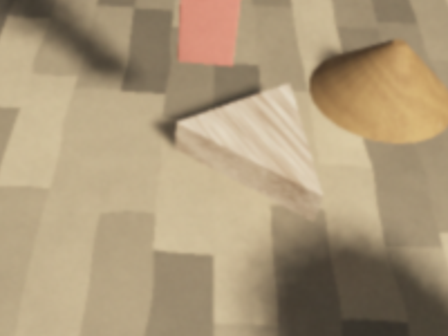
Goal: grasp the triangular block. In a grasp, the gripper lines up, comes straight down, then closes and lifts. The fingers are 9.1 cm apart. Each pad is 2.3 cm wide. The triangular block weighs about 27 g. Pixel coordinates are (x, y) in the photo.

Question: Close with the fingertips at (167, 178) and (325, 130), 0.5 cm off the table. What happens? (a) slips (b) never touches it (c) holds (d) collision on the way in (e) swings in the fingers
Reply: c
